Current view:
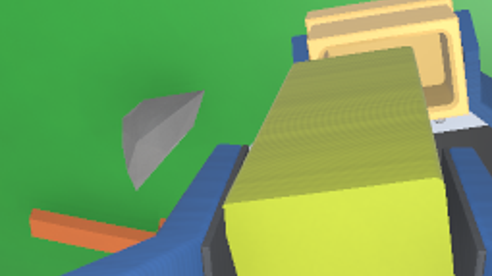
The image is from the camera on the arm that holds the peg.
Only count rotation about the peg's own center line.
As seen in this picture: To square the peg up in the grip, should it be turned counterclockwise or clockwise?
clockwise
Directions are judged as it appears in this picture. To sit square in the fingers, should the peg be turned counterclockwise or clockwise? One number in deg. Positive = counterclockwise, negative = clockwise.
-10.1
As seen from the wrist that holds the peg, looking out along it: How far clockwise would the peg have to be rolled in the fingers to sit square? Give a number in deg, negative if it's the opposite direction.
10.1
